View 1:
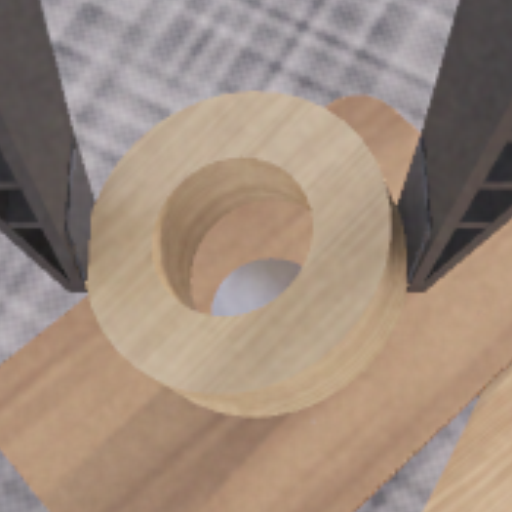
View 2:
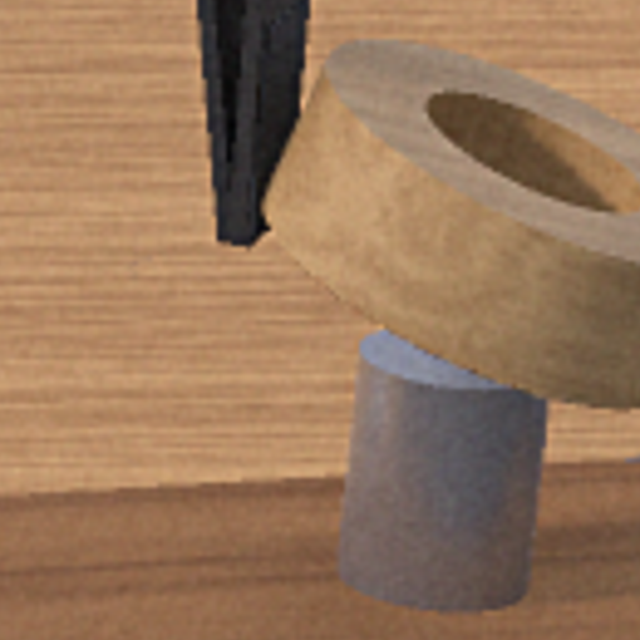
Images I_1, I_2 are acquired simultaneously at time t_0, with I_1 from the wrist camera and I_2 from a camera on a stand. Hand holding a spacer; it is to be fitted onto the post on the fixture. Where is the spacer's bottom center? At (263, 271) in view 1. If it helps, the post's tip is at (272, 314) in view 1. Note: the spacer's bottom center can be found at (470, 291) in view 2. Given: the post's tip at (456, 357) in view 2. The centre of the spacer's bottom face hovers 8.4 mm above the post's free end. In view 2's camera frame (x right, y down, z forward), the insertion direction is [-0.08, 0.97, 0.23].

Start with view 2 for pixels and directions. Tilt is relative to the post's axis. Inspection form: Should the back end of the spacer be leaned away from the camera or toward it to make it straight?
The back end should be leaned 2° away from the camera.

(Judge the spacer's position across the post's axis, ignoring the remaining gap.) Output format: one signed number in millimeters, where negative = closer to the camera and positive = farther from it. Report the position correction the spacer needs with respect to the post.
4

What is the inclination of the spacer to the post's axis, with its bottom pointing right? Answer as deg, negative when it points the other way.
-18

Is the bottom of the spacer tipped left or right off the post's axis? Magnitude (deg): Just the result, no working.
Left, 18 deg

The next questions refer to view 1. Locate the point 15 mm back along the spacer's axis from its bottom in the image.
(232, 237)

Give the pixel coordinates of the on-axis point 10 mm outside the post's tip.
(274, 292)

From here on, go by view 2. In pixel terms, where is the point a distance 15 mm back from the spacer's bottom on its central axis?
(531, 160)

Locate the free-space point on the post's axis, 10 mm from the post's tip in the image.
(466, 262)

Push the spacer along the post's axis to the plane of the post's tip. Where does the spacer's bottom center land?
(461, 371)

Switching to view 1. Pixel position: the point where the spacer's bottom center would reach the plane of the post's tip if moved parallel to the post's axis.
(261, 290)

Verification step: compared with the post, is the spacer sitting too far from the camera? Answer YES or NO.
YES

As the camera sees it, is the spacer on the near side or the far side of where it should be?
the far side
